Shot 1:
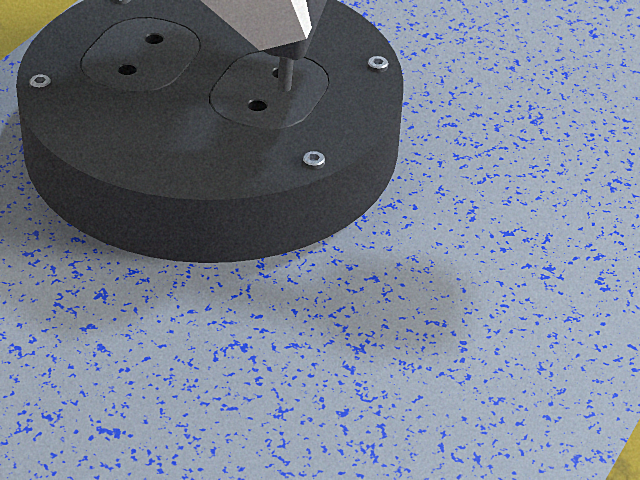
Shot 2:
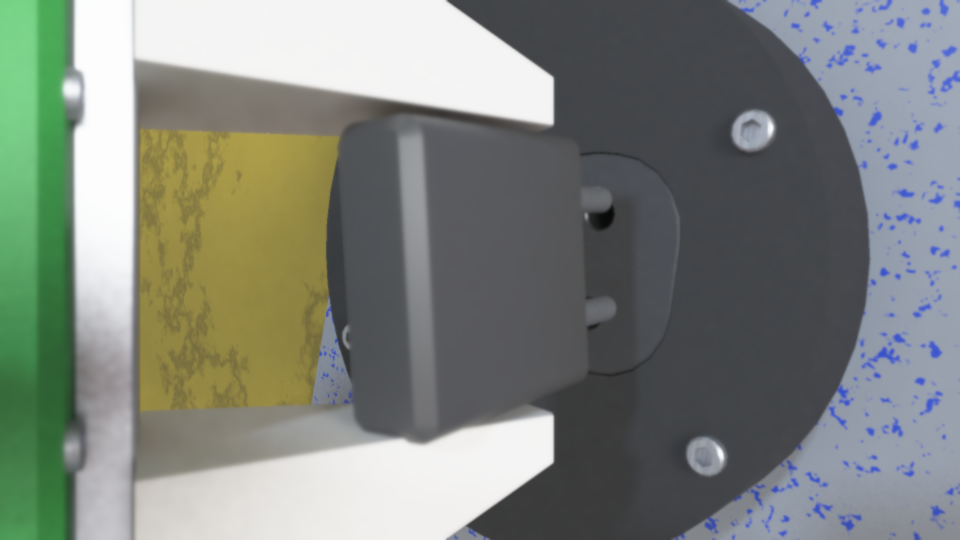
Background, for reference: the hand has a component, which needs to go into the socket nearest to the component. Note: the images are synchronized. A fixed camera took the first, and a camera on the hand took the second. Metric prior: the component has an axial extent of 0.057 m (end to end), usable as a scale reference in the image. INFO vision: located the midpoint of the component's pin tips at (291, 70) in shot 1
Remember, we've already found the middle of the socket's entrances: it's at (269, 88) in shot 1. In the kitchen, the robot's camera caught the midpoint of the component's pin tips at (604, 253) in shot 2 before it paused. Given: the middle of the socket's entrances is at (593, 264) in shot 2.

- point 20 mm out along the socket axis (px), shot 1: (270, 35)
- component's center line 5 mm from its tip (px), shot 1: (292, 57)
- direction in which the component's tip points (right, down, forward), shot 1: [-0.09, 0.71, 0.70]
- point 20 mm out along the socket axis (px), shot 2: (530, 267)
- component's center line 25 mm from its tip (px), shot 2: (526, 263)
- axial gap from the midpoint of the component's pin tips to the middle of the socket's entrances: 6.9 mm
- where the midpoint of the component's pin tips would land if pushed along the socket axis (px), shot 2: (623, 253)
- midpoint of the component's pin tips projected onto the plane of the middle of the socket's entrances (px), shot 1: (290, 88)

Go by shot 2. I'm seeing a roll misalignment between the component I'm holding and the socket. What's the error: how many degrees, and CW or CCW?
9° CCW

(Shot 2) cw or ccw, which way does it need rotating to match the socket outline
cw

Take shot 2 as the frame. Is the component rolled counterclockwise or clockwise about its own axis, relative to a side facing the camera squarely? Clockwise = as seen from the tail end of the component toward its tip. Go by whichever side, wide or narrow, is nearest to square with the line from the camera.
clockwise

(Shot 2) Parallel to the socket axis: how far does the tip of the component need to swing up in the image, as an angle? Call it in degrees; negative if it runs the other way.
-2

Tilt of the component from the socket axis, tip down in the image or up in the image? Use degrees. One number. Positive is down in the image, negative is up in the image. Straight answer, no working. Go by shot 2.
-2

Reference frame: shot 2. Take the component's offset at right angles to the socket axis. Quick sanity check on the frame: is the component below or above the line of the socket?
Above

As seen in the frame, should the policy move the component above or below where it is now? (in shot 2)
Below

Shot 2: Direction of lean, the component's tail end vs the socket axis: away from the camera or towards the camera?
towards

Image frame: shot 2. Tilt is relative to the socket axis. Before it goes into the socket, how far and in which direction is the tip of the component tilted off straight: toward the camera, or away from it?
3° away from the camera

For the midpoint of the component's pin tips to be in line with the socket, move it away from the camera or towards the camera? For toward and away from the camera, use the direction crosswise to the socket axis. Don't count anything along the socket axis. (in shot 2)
away

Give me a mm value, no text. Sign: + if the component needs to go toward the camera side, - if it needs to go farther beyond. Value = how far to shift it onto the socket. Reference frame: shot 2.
-6.5

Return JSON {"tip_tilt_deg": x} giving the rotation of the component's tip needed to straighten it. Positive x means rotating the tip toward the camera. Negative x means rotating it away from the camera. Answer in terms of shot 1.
{"tip_tilt_deg": 3}

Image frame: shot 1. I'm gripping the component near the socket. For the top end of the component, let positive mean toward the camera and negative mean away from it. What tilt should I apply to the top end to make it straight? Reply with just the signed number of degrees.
-3

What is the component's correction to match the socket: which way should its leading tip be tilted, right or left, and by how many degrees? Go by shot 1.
Right, 3 degrees

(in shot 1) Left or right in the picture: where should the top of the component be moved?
Left
